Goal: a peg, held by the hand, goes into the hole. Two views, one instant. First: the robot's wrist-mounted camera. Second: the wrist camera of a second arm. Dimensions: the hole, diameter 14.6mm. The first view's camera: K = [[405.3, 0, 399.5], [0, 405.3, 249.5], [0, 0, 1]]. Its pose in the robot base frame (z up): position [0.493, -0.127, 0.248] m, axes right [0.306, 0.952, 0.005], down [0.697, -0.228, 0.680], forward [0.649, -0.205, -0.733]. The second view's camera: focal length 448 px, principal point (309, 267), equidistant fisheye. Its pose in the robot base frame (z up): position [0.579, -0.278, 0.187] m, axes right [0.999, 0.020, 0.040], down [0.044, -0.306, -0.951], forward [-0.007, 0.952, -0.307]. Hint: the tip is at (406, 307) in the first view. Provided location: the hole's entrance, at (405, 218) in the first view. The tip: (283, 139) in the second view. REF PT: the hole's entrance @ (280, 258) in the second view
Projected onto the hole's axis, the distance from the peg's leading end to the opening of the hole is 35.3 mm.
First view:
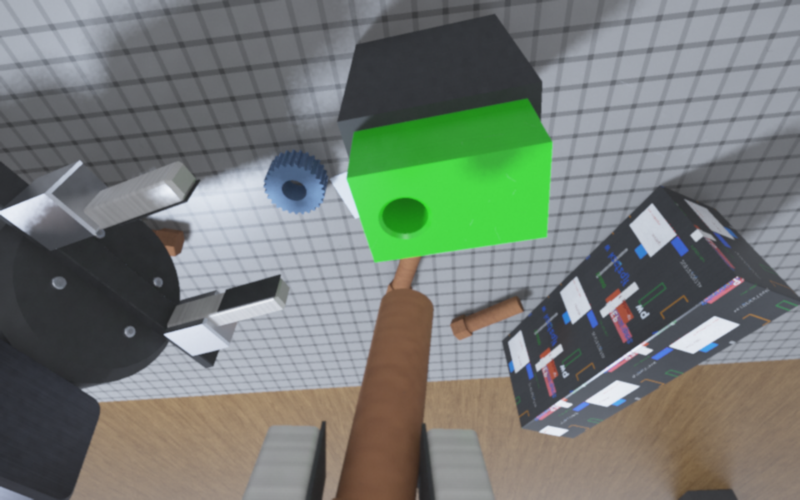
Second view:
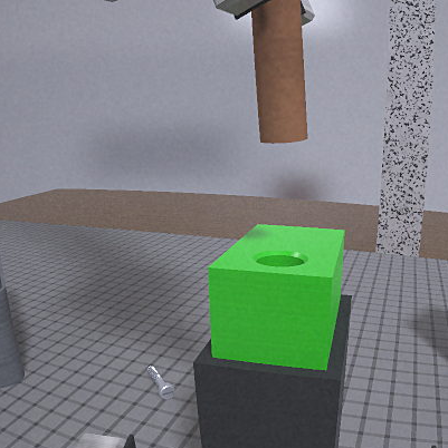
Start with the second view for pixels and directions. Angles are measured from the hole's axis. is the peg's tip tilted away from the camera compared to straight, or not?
yes

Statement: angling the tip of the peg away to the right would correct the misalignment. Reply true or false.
false

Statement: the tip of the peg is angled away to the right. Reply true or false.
true
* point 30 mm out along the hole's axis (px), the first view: (407, 291)
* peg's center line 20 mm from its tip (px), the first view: (395, 377)
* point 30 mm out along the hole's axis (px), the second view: (283, 158)
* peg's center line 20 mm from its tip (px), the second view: (279, 70)
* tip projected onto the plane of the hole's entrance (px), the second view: (280, 258)
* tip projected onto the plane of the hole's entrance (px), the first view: (404, 219)
